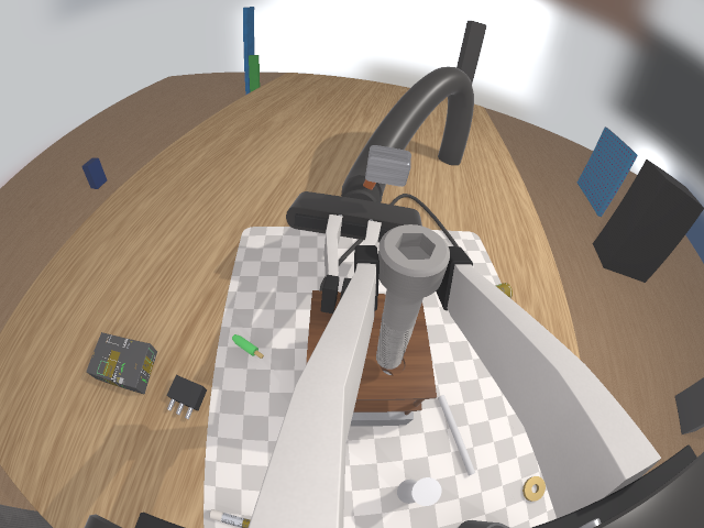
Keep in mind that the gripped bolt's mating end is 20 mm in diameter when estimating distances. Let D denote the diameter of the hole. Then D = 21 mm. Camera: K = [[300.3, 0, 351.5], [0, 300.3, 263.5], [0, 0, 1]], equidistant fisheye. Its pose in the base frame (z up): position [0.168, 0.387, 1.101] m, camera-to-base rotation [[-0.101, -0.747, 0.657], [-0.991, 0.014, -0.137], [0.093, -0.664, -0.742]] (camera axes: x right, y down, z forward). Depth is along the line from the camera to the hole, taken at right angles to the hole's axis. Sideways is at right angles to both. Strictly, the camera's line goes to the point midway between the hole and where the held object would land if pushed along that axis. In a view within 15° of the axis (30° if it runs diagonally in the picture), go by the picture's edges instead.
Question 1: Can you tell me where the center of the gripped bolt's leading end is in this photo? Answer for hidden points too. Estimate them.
x=389, y=357
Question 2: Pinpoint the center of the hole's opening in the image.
x=392, y=363
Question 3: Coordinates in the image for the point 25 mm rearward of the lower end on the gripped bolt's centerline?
x=392, y=343
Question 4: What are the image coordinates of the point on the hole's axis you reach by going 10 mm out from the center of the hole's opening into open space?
x=395, y=358
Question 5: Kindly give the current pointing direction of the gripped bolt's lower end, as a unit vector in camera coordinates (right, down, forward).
[0.00, 0.66, 0.76]
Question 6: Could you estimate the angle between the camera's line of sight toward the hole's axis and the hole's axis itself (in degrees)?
26
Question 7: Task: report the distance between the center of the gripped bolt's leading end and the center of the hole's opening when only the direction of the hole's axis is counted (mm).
14.0
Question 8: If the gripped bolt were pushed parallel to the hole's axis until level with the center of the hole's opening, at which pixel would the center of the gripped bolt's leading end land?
x=385, y=364
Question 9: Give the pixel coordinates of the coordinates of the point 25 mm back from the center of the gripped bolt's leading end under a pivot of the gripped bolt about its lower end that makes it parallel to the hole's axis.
x=396, y=342
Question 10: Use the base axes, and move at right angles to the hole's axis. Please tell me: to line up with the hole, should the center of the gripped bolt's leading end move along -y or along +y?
-y
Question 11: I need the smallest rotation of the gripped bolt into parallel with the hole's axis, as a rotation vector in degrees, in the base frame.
[6, 0, 0]
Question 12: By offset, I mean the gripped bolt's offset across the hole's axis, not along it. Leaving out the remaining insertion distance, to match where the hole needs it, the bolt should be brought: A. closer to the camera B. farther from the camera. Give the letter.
B
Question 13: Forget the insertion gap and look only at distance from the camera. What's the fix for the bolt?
Move it away from the camera.
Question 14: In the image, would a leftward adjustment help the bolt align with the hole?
No
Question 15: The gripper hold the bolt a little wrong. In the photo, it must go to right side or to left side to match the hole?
Right side
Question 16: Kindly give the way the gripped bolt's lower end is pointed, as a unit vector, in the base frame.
[0.01, -0.10, -1.00]
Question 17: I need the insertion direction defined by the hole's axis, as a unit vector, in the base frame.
[0.00, 0.00, -1.00]
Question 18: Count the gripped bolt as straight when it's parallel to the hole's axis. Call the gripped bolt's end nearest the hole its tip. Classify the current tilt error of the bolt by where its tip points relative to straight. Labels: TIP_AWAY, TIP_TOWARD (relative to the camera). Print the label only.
TIP_AWAY
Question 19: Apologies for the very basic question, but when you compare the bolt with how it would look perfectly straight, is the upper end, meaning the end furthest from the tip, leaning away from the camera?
No
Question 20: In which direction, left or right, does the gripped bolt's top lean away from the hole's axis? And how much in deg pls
5° left
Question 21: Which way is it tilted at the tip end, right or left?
right
